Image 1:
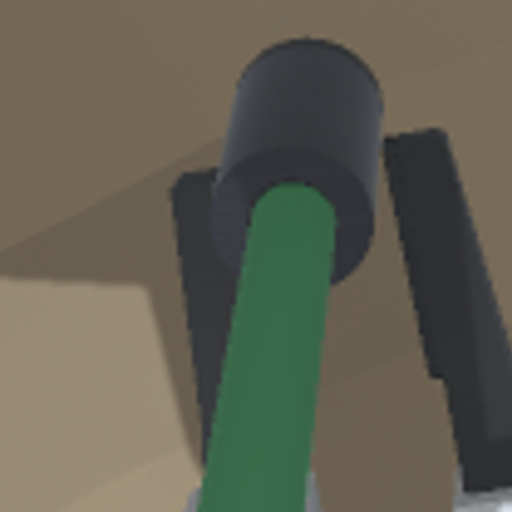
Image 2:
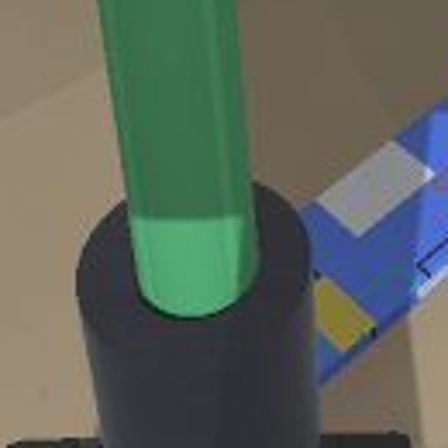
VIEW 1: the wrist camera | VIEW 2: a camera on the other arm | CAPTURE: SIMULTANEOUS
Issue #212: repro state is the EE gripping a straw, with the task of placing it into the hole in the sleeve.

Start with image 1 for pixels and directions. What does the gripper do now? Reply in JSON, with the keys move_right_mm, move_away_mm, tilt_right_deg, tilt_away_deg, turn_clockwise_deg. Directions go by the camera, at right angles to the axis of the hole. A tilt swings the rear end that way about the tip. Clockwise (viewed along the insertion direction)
{"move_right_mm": -0.3, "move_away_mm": 0.1, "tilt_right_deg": 0, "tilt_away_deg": 0, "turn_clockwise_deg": 0}
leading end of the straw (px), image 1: (293, 222)
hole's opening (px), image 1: (291, 221)
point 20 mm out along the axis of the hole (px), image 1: (279, 303)
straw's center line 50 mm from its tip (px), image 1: (260, 449)
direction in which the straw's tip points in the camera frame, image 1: [0.00, -0.40, 0.92]
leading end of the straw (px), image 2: (197, 264)
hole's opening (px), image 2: (194, 265)
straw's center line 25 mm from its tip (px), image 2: (172, 44)
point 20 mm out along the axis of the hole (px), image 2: (174, 93)
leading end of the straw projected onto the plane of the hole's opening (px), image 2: (198, 265)
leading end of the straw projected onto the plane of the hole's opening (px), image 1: (293, 221)
